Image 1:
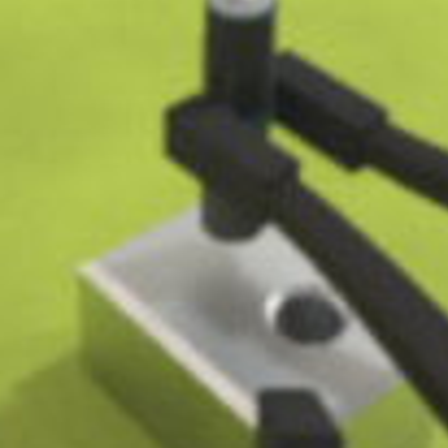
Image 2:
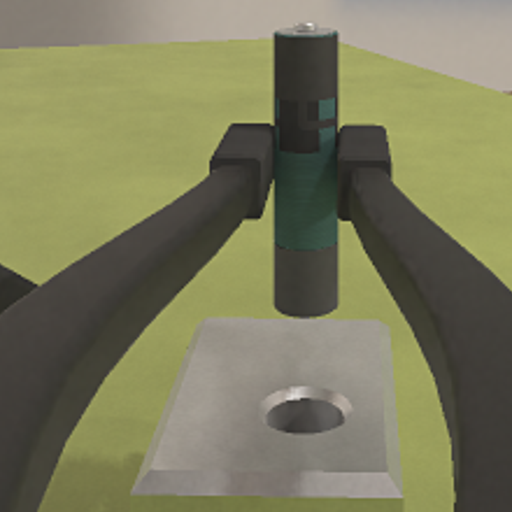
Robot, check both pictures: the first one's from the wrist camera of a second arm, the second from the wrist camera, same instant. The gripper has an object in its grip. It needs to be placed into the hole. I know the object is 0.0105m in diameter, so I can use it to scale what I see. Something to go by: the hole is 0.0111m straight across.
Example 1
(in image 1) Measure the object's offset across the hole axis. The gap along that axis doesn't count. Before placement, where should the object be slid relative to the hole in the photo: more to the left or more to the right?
It should be slid more to the right.
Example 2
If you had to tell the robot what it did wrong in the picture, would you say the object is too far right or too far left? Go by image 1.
I'd say it's too far left.
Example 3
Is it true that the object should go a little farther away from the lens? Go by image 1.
No
